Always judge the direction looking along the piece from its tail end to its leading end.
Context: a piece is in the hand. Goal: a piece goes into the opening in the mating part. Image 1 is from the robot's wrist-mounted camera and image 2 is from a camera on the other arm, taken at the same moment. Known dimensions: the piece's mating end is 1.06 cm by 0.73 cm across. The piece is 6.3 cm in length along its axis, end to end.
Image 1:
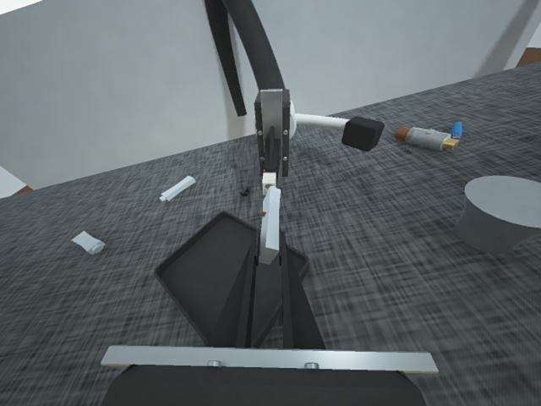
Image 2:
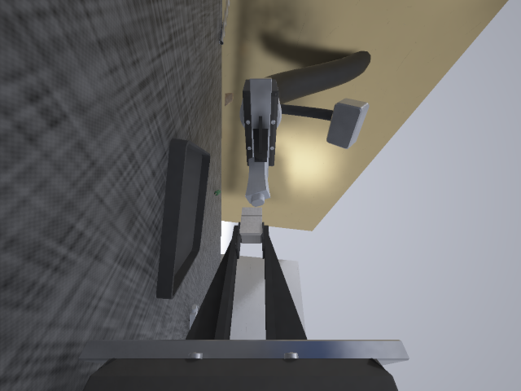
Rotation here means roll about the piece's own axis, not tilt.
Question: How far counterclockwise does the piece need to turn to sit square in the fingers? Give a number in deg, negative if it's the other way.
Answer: 22
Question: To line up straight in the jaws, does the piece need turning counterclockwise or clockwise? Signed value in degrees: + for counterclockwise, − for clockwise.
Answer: 22
